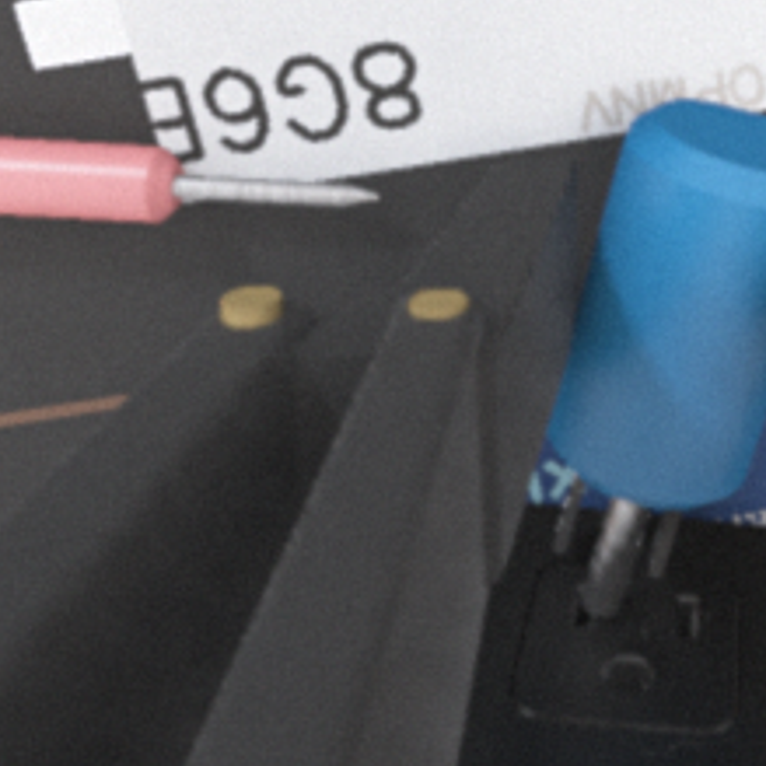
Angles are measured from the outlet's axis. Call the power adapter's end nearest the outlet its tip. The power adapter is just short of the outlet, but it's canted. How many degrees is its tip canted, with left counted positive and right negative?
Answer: +9°
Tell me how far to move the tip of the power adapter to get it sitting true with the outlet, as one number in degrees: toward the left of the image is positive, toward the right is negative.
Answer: -9°
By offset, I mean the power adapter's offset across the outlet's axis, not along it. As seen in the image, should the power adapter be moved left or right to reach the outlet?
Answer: Right
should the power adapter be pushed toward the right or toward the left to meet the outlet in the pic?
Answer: toward the right
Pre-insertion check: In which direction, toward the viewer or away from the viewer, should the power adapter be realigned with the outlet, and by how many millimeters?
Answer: Toward the viewer, 8.5 mm
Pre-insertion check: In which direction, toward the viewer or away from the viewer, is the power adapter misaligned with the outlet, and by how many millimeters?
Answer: Away from the viewer, 8.5 mm
